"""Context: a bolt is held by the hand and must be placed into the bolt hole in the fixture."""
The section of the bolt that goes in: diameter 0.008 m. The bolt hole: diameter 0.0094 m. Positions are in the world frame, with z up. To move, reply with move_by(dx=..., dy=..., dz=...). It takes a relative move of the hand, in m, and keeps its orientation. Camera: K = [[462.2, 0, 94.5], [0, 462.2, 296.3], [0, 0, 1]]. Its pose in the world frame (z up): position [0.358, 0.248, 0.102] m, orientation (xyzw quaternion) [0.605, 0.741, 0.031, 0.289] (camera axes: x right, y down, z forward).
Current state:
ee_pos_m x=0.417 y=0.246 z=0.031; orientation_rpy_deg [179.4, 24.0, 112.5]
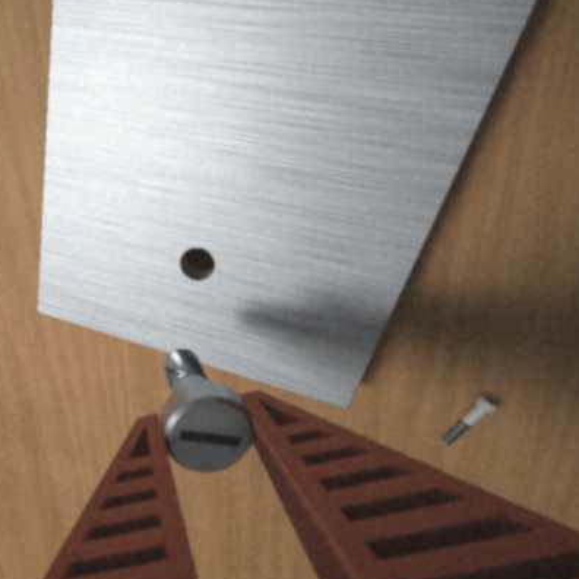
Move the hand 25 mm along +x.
move_by(dx=0.025, dy=0.000, dz=0.000)
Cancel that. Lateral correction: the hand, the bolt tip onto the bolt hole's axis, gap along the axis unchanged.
move_by(dx=-0.012, dy=-0.005, dz=0.000)
